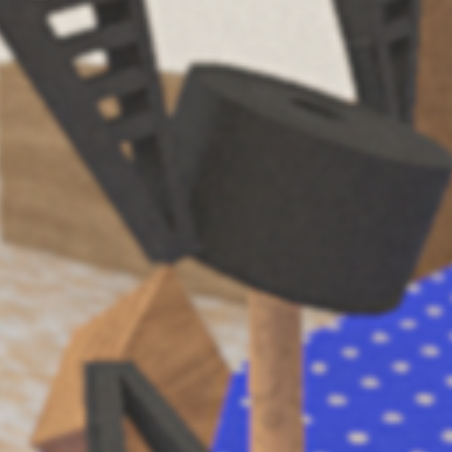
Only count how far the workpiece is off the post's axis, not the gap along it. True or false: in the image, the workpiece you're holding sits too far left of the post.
True
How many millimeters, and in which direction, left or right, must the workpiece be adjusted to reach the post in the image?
1.0 mm, right
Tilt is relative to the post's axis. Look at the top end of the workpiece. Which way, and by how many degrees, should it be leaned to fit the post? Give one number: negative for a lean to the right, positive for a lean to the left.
+19.8°
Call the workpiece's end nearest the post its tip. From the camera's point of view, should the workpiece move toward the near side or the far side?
Toward the far side.
